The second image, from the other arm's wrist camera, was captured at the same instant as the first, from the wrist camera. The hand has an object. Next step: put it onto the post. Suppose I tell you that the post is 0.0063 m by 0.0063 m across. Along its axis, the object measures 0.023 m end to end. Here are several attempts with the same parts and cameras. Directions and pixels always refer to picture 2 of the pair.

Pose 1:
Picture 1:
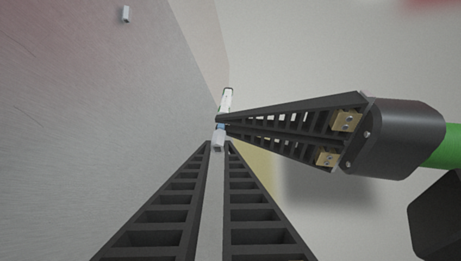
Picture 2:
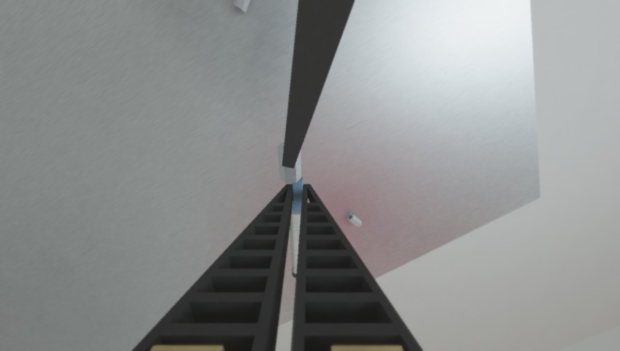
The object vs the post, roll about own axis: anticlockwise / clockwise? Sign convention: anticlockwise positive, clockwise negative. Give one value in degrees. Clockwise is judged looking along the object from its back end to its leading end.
5.5
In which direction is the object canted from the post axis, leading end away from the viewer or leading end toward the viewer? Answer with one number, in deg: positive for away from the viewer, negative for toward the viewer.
1.0
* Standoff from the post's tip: 0.3 mm

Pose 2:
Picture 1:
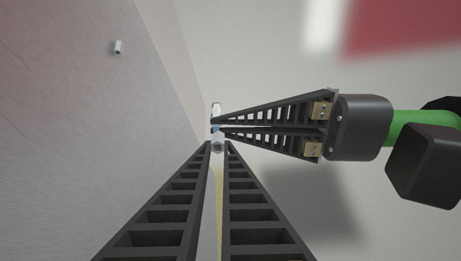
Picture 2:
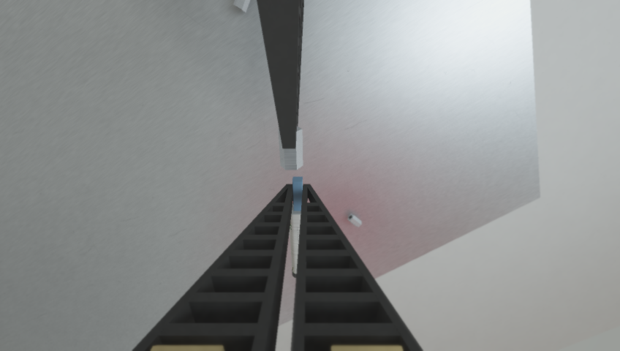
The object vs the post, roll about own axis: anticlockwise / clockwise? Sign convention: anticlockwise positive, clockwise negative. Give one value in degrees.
0.0
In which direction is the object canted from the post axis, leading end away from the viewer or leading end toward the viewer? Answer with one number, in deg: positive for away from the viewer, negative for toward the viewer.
-2.8
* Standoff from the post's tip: 10.8 mm
